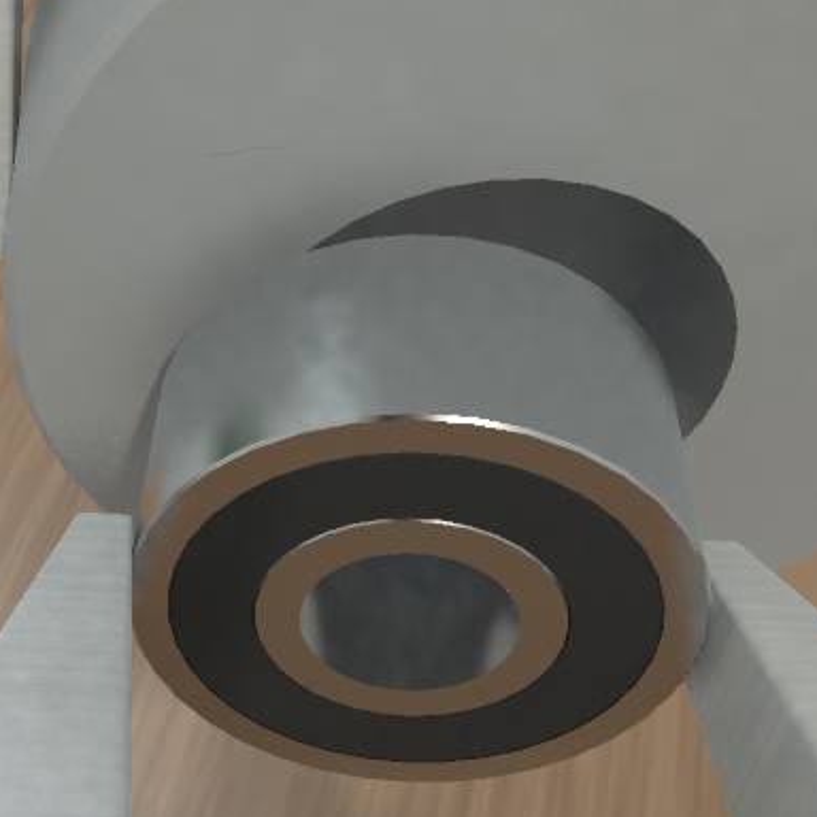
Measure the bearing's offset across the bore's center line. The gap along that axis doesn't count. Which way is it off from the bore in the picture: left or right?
Left
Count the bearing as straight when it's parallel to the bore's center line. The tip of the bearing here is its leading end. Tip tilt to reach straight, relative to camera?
5° toward the camera.
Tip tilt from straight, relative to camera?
5° away from the camera.
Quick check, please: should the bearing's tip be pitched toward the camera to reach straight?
Yes
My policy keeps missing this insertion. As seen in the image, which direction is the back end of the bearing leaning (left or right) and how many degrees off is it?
Left, 6 degrees
